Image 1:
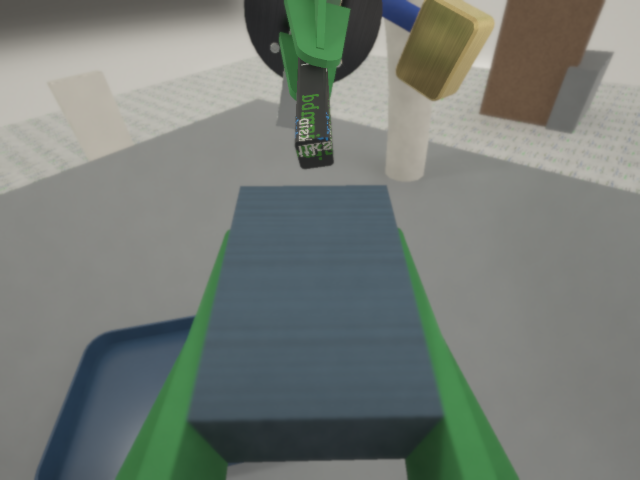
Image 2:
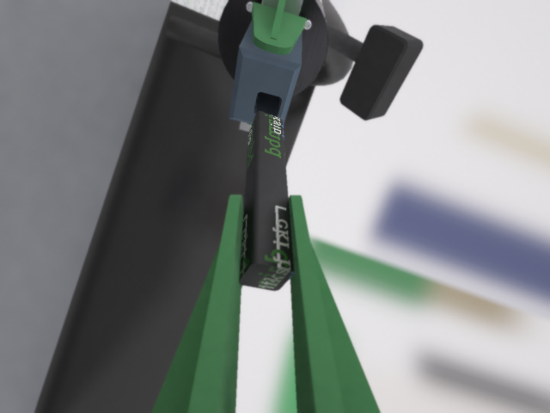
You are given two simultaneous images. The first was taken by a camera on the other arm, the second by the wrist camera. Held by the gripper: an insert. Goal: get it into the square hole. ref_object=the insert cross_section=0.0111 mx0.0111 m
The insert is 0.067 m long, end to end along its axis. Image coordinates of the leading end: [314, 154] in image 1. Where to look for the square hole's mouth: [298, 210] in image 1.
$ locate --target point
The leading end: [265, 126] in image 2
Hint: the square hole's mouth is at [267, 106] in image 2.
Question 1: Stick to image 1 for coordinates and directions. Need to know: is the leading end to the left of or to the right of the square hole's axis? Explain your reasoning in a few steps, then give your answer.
Leading end at [314, 154], square hole at [298, 210]
Gap along the axis ≈ 25.7 mm
Pushed straight in, it lands at [315, 209]
Its miss has a component of 17.2 px to the right
Scale that way ≈ 3.86 px/mm
Offset = 17.2 / 3.86 = 4.5 mm
Final answer: right

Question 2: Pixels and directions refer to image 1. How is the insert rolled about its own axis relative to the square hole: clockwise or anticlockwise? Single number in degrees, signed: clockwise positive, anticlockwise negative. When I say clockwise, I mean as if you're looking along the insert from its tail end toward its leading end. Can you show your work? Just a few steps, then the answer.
Across its leading end, its midline runs from [297, 156] to [332, 151]
Matched to the square hole, that would run from [297, 154] to [332, 153]
So it's rolled about 10° clockwise
Final answer: +10

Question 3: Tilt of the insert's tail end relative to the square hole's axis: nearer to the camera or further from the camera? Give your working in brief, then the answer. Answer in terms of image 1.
Leading end at [314, 154]
50 mm back along its center line: [313, 75]
If it were straight, that would be at [313, 87]
The difference has a component of 12.4 px nearer to the camera
At about 2.53 px/mm, that's 12.4 / 2.53 = 4.9 mm
Its tail end leans asin(4.9 / 50) = 6° that way, so its leading end points further from the camera
Final answer: nearer

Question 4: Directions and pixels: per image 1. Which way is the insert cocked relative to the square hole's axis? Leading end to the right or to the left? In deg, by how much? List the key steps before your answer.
Leading end at [314, 154]
50 mm back along its center line: [313, 75]
If it were straight, that would be at [313, 87]
The difference has a component of 0.5 px to the left
At about 2.45 px/mm, that's 0.5 / 2.45 = 0.2 mm
Its tail end leans asin(0.2 / 50) = 0° that way
Final answer: 0°

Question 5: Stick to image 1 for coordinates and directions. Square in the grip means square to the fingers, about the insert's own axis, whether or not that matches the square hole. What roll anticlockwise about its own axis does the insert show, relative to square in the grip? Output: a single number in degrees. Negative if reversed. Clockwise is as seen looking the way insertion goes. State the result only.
-22
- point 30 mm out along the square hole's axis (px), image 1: [300, 148]
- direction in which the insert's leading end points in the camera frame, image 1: [0.02, 0.79, -0.61]
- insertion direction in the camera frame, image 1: [0.02, 0.73, -0.68]
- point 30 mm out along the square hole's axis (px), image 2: [260, 141]
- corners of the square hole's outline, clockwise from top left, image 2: [257, 90], [282, 97], [276, 120], [253, 114]
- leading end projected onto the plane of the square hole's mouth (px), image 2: [270, 97]
